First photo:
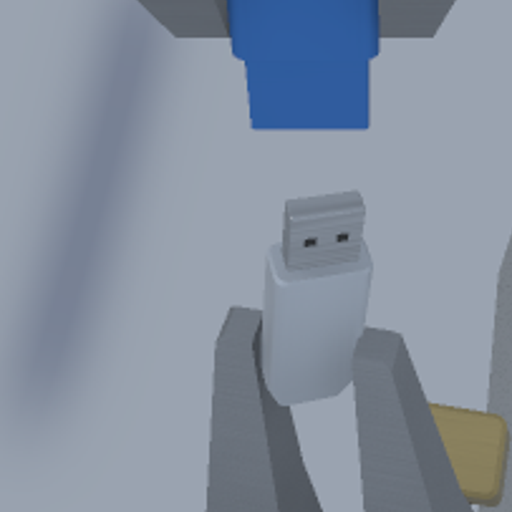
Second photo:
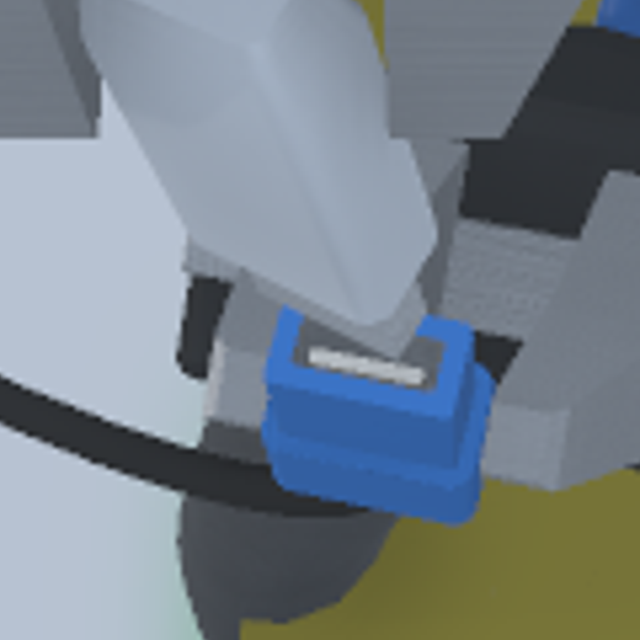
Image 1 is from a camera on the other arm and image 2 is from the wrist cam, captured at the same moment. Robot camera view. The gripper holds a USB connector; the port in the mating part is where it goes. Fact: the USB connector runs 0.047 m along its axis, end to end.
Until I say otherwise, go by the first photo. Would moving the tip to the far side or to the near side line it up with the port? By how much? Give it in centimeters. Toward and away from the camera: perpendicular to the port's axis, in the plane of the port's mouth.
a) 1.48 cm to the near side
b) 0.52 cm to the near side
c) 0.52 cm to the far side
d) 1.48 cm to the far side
b
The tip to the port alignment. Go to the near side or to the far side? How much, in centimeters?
0.52 cm to the near side
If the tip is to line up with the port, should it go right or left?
Left
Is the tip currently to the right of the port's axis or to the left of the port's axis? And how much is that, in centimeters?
0.14 cm right
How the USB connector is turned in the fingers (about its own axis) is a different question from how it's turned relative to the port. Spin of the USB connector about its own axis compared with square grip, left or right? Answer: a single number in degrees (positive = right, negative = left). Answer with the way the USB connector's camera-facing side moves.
+30.4
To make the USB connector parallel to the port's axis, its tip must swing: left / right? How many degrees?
6.1 degrees left
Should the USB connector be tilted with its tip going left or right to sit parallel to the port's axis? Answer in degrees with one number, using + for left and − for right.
+6.1
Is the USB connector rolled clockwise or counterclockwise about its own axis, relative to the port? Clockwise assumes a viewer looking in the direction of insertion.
Clockwise
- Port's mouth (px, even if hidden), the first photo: [311, 109]
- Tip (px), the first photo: [325, 204]
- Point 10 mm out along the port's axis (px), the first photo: [314, 162]
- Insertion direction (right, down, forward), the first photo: [0.00, -0.79, -0.61]
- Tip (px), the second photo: [343, 302]
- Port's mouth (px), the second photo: [368, 352]
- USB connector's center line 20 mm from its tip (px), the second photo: [289, 179]
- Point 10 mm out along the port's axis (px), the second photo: [360, 306]
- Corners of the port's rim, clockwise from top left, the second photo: [303, 312], [446, 341], [433, 393], [289, 364]
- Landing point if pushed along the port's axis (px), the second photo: [363, 414]
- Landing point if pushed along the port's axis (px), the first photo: [320, 85]
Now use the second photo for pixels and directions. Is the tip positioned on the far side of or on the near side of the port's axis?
Near side
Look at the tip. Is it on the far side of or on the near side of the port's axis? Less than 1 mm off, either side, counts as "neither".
Near side
